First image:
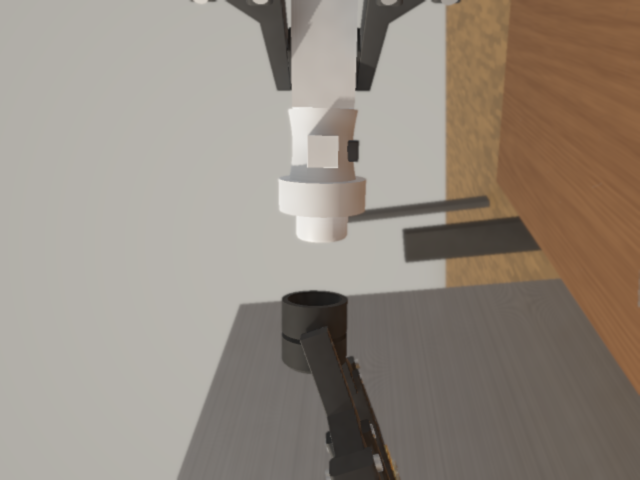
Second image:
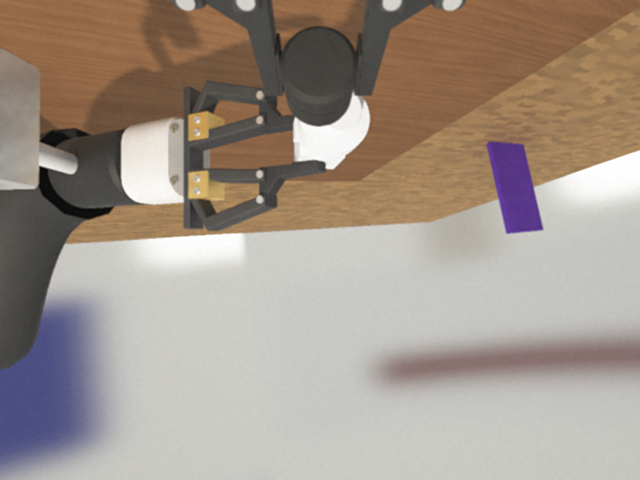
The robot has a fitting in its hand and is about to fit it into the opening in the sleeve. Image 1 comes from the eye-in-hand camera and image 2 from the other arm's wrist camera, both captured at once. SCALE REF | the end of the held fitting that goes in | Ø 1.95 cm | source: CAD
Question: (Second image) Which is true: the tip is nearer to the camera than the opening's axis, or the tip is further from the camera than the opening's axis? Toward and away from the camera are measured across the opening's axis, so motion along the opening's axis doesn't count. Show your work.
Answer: The second image: tip at [340, 108], opening at [318, 93]
The first image: tip at [321, 235], opening at [314, 298]
Let g be the gap along the axis, d the offset away from the second image's camera, and s the offset to the right in the second image
s ≈ 8.9 mm
In the second image it looks 5.8 mm out along the axis: 0.37 g - 0.93 d + 0.07 s = 5.8
In the first image it looks 23.7 mm out along the axis: 0.96 g + 0.02 d + 0.26 s = 23.7
Solving: g = 22.2 mm, d = 3.3 mm
Answer: Further

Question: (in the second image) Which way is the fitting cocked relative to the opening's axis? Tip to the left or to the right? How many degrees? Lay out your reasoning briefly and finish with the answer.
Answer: Tip at [340, 108]
50 mm back along its center line: [321, 140]
If it were straight, that would be at [335, 140]
The difference has a component of 14.0 px to the left
At about 1.8 px/mm, that's 14.0 / 1.8 = 7.8 mm
Its rear end leans asin(7.8 / 50) = 9° that way, so its tip points to the right
Answer: Right, 9 deg
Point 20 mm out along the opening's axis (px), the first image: [315, 244]
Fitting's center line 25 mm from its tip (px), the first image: [322, 169]
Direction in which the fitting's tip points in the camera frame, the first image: [-0.01, 0.96, 0.28]
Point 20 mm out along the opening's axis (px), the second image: [318, 112]
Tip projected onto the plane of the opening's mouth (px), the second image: [343, 87]
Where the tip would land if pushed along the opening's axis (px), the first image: [321, 292]

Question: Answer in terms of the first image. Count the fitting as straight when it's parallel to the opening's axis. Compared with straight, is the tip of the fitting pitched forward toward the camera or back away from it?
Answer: The tip is pitched back away from the camera.

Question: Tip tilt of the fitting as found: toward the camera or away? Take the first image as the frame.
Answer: As found, the tip is tilted 9° away from the camera.
